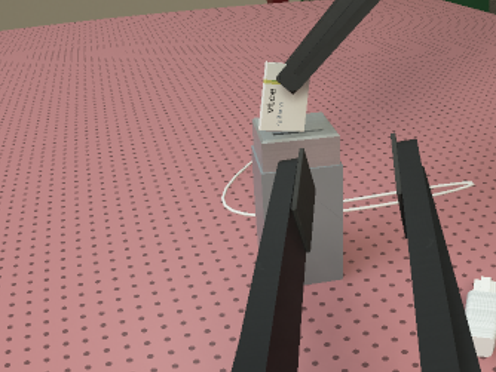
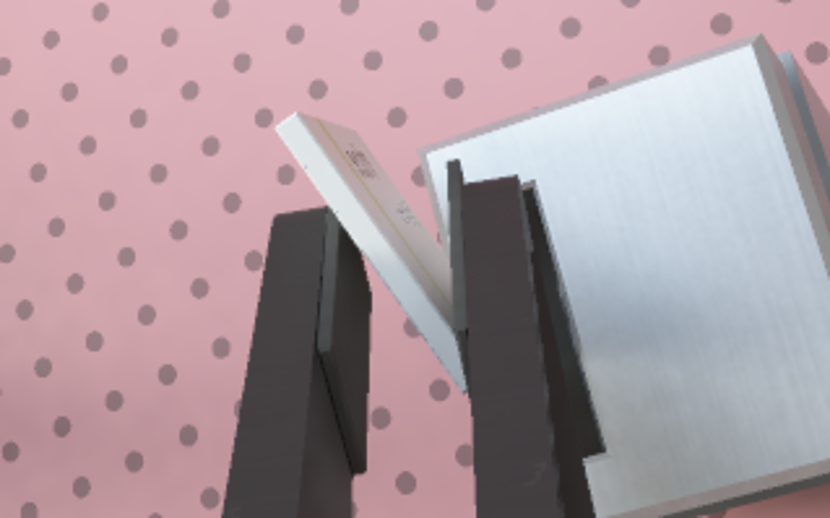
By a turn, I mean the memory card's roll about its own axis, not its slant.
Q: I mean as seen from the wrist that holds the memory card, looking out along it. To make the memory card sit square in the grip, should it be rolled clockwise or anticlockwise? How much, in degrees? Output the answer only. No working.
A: 27° clockwise
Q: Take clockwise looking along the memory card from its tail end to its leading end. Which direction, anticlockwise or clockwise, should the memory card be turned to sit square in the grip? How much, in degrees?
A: 27° clockwise
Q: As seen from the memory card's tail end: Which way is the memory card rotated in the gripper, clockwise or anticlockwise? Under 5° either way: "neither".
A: Anticlockwise
